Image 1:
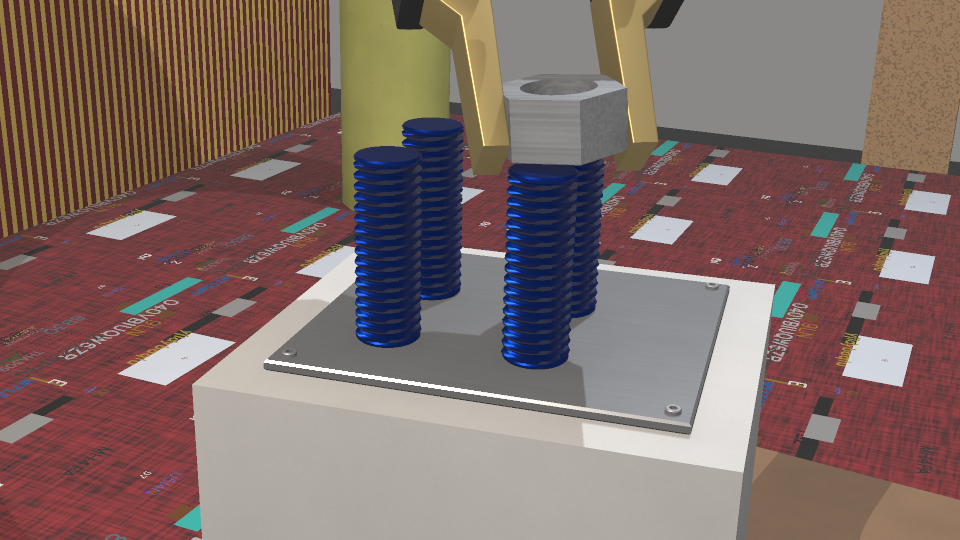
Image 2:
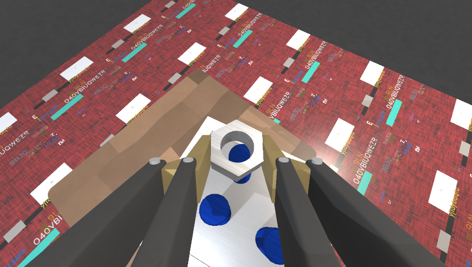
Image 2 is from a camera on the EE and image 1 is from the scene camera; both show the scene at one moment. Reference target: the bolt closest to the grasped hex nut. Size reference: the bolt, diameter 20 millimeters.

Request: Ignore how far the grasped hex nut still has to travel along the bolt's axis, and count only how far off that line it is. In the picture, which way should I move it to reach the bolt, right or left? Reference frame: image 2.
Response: right
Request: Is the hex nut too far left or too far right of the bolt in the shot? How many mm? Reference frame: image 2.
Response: Left, 4.8 mm
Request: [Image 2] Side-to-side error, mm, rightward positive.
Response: -4.8 mm
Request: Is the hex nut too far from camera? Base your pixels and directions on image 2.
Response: No
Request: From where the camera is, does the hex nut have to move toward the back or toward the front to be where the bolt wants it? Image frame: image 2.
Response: back
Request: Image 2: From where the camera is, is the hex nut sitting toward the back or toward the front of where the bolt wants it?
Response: front
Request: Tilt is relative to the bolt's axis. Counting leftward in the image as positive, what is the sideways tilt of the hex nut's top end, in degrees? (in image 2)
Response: -4°
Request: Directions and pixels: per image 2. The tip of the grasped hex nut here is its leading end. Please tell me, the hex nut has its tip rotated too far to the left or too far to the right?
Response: Too far to the left.
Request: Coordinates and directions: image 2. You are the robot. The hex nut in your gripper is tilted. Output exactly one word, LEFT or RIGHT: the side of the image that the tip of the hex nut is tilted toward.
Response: LEFT
